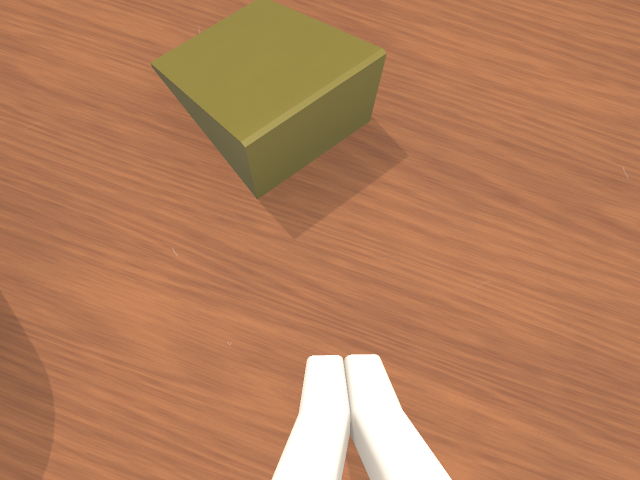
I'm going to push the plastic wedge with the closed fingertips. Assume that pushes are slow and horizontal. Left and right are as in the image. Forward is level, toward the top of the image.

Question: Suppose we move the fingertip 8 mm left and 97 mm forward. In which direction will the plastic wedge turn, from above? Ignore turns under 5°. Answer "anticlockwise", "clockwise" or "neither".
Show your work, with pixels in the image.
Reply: The push goes from (343, 370) to (311, 35).
In the image, it goes mostly up.
The center of mass is at (273, 91). Projected to the push's height, it's at (269, 53).
The push's line passes right of the center of mass.
Pushing up, right of the center of mass, turns it counterclockwise.
Answer: anticlockwise

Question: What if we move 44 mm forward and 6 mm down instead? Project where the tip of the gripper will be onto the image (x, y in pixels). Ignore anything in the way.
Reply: (339, 207)
